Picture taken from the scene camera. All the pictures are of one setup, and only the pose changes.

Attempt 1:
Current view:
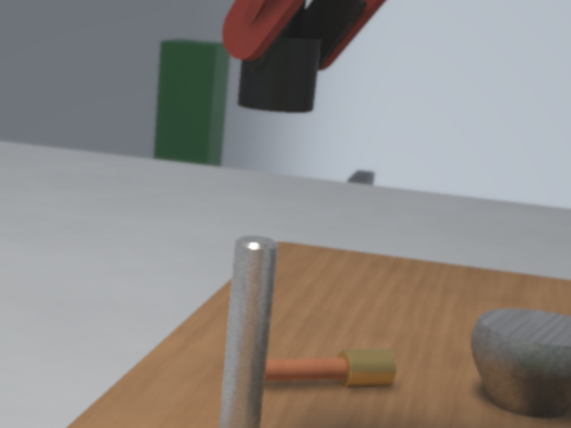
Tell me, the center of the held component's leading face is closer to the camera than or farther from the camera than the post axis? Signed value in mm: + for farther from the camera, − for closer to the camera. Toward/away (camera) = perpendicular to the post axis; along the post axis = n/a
3.6

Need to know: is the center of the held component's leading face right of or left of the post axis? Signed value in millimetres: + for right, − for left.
1.1

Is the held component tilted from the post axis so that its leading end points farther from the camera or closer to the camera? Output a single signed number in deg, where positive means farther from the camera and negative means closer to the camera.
0

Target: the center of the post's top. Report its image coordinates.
(257, 239)

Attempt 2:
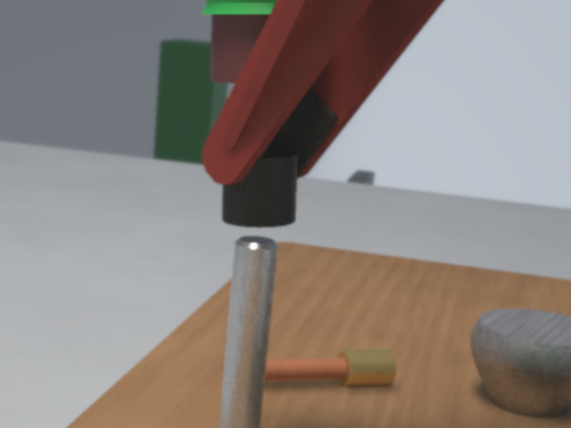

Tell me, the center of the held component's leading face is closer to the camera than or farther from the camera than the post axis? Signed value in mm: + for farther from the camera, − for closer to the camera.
4.1

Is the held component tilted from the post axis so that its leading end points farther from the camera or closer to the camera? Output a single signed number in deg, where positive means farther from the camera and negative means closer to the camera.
-1

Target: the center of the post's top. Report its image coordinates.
(257, 239)

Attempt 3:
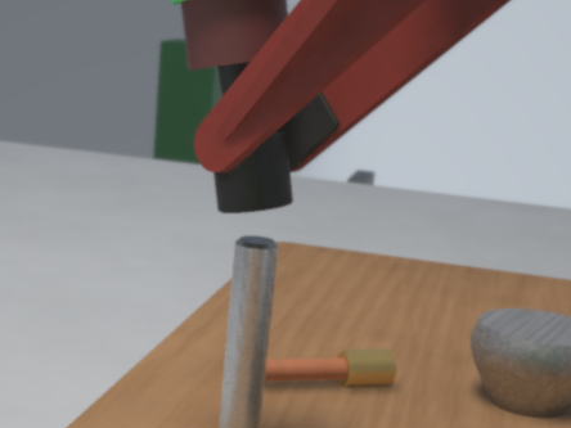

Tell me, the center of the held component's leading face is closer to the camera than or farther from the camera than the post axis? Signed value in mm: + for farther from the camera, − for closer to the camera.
-1.0

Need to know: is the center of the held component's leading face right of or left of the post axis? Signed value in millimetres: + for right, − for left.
-1.0

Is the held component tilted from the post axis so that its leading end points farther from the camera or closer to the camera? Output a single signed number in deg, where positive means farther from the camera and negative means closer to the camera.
-4

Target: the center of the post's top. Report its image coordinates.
(257, 239)
